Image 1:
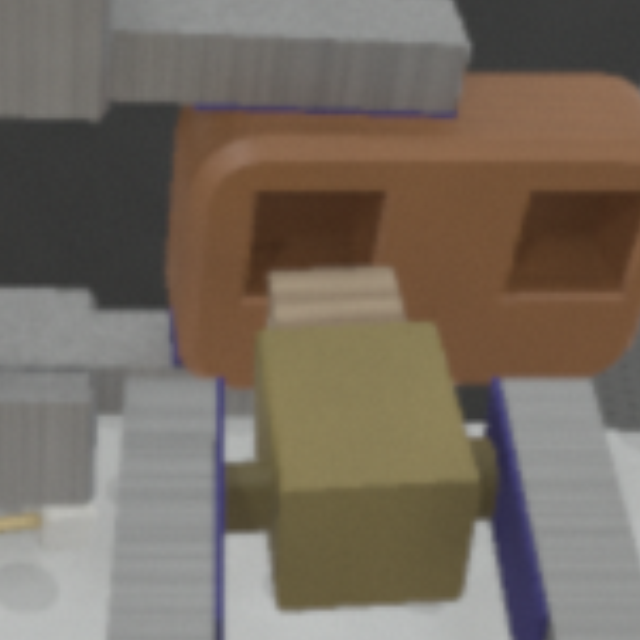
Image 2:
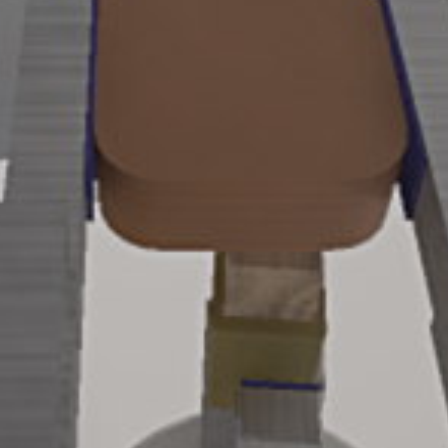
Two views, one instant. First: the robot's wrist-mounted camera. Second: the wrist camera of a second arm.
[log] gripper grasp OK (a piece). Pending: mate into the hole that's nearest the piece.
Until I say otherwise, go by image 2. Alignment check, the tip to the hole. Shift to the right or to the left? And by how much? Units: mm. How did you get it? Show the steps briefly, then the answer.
Tip at [275, 231], hole at [273, 163]
Gap along the axis ≈ 13.9 mm
Pushed straight in, it lands at [284, 170]
Its miss has a component of 12.3 px to the right
Scale that way ≈ 7.64 px/mm
Offset = 12.3 / 7.64 = 1.6 mm
Answer: left, 1.6 mm
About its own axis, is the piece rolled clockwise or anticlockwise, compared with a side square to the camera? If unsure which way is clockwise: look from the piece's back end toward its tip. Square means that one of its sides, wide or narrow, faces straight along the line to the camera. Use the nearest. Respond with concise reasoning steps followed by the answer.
Across its tip, its midline runs from [232, 228] to [319, 234]
Square to the camera, that would run from [232, 224] to [319, 238]
So it's rolled about 7° clockwise
Answer: clockwise
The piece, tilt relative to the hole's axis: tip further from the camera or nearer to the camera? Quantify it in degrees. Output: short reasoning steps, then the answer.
Tip at [275, 231]
30 mm back along its center line: [260, 346]
If it were straight, that would be at [259, 338]
The difference has a component of 7.8 px nearer to the camera
At about 5.68 px/mm, that's 7.8 / 5.68 = 1.4 mm
Its back end leans asin(1.4 / 30) = 3° that way, so its tip points further from the camera
Answer: further, 3°
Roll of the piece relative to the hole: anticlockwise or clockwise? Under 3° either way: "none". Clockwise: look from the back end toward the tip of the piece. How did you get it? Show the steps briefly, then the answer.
Across its tip, its midline runs from [232, 228] to [319, 234]
Matched to the hole, that would run from [232, 231] to [319, 231]
So it's rolled about 5° anticlockwise
Answer: anticlockwise
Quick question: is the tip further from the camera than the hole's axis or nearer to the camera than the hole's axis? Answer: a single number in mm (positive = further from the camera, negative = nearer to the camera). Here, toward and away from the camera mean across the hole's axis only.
-0.9
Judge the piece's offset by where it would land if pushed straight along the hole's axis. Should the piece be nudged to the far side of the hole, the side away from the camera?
Yes
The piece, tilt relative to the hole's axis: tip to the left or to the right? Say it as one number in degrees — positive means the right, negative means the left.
0
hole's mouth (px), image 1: [314, 248]
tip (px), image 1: [327, 315]
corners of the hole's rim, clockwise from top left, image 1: [258, 195], [387, 195], [367, 298], [245, 300]
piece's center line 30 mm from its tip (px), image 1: [368, 517]
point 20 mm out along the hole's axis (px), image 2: [261, 248]
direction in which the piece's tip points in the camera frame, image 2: [0.00, -0.73, -0.68]
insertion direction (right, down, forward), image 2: [0.00, -0.70, -0.71]
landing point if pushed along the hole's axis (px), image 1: [305, 239]
